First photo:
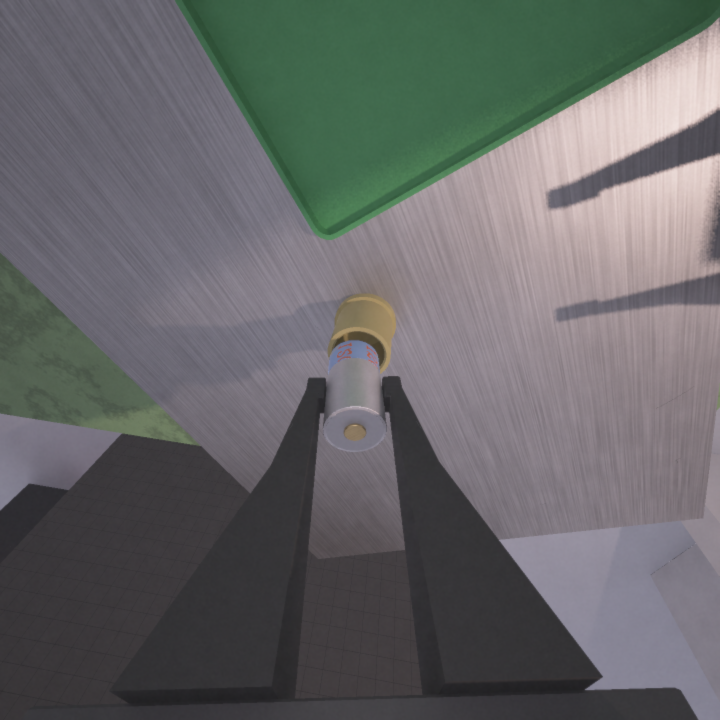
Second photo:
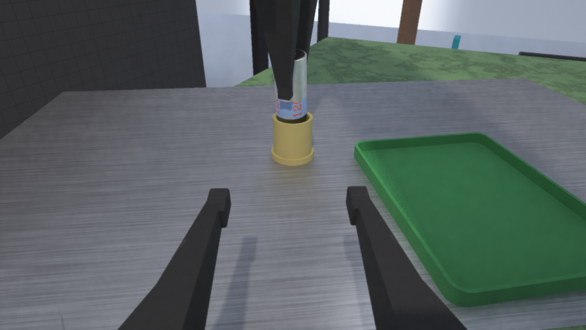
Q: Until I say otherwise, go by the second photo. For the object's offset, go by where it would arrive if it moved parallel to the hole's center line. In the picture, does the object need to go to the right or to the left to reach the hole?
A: It needs to go to the right.
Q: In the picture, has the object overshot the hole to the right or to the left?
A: It has overshot to the left.
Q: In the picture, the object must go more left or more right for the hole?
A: More right
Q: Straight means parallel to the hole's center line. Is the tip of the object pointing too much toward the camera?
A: No
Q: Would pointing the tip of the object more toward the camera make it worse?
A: No
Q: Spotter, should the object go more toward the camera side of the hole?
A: Yes
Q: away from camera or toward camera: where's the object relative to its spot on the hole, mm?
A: away from camera, 3 mm
